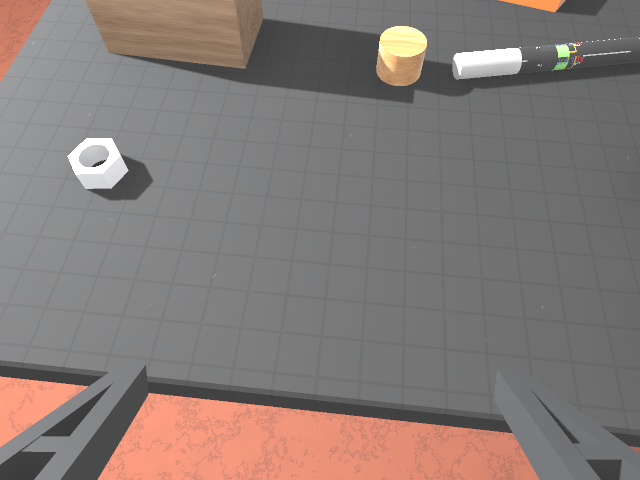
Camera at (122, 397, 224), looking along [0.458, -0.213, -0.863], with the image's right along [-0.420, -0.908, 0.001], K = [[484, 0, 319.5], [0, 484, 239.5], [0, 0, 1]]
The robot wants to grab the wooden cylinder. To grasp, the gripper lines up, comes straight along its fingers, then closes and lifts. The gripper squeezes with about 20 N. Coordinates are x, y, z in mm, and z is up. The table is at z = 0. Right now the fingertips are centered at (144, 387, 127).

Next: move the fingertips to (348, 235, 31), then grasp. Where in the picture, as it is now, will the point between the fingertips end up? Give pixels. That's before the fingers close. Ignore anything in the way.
(403, 20)

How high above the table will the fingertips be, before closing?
31 mm

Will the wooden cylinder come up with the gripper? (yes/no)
no
